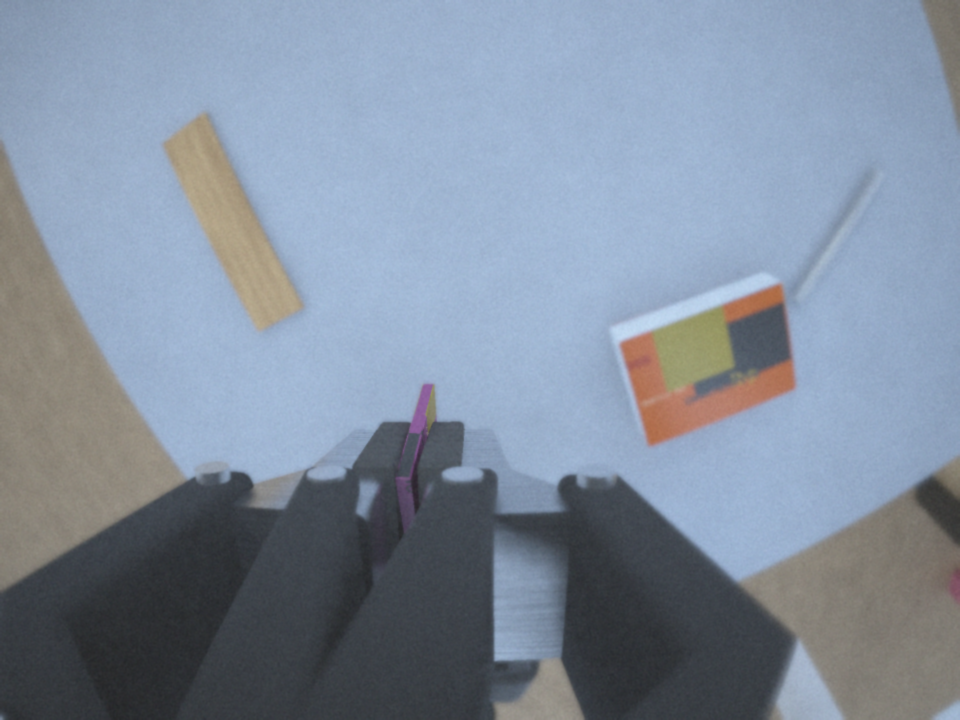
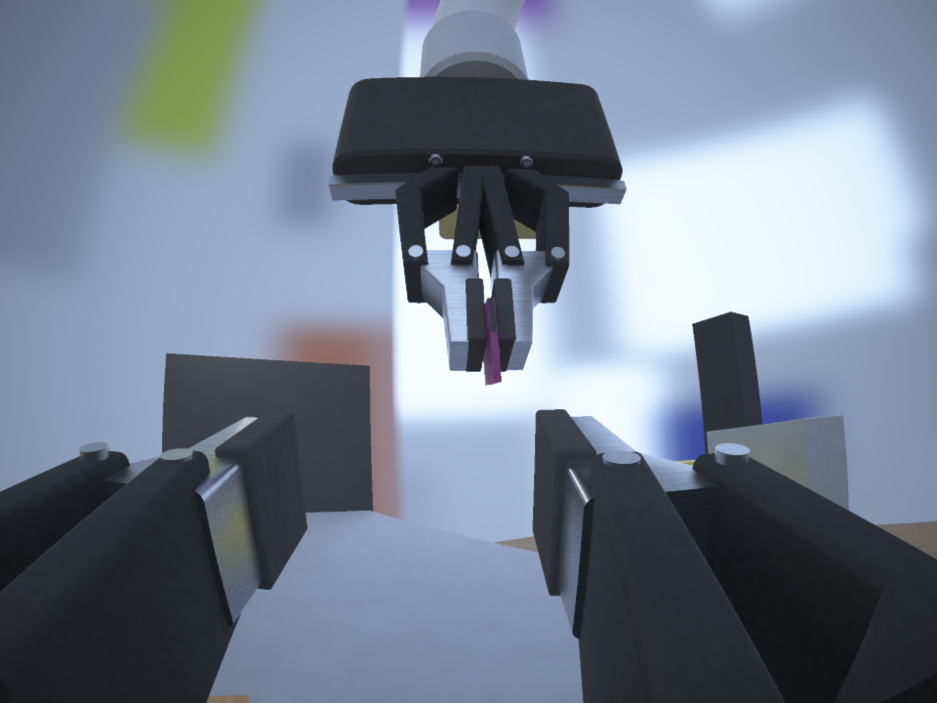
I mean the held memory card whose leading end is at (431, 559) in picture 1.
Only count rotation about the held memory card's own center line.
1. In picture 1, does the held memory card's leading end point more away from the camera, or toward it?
Away

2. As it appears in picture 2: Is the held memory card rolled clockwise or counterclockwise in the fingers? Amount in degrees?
4.0 degrees counterclockwise
